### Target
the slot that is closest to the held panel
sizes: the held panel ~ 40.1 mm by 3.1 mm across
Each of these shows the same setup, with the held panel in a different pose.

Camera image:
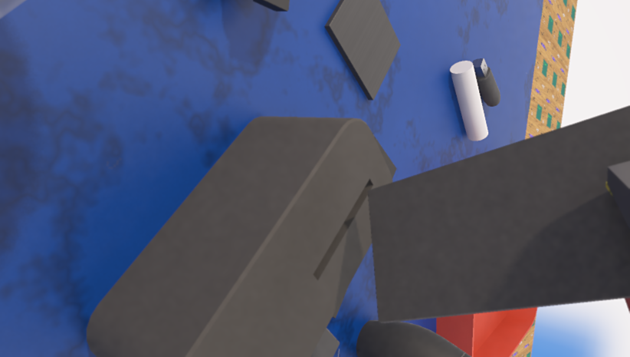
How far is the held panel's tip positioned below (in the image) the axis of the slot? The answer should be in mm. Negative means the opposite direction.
+6.1

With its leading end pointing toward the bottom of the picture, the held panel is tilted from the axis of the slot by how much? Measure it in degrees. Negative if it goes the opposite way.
+22

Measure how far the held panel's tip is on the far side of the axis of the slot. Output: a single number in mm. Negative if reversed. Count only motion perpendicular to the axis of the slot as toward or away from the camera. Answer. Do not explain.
-3.5

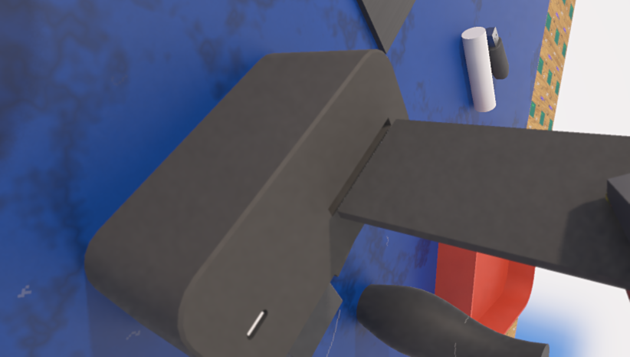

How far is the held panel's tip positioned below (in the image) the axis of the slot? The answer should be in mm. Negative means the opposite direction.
0.0

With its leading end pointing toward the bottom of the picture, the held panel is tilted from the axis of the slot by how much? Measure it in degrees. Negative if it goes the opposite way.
0

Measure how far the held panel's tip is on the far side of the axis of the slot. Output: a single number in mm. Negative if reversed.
0.0

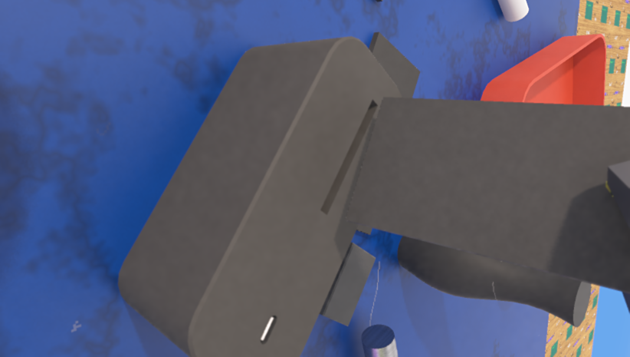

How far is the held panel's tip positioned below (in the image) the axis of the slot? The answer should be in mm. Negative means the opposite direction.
+0.2

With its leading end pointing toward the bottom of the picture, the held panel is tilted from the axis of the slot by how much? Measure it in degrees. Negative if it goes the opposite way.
0

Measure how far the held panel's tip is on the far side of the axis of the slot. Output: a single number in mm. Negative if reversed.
0.0

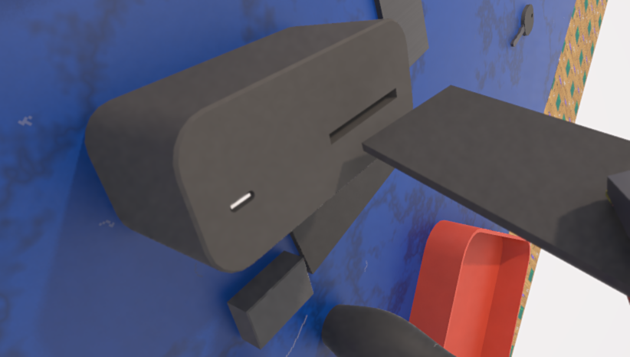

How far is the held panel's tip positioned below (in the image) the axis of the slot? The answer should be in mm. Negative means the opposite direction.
-0.3

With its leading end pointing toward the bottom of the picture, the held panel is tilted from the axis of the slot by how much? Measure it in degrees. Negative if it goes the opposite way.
-14

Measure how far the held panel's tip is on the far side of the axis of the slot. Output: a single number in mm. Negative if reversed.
+6.9

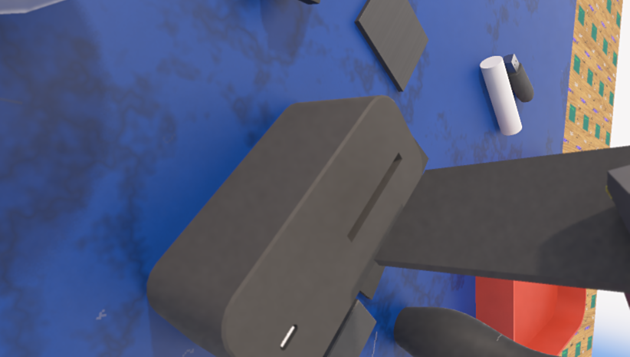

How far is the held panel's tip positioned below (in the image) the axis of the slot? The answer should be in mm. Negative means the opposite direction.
+5.8

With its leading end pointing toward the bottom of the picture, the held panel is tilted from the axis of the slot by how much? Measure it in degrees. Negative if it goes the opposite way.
+7
